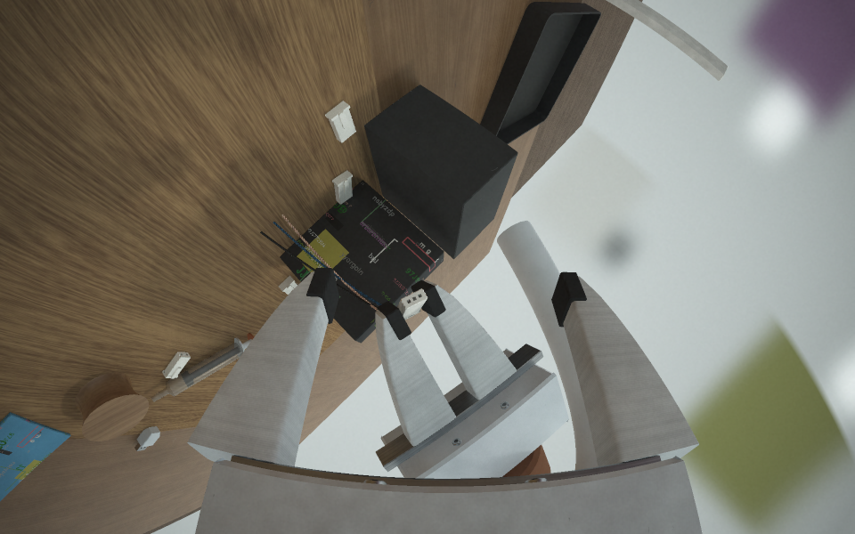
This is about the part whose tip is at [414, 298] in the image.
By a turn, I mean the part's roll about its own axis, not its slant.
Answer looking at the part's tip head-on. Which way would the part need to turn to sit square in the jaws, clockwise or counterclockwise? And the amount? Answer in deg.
4° counterclockwise
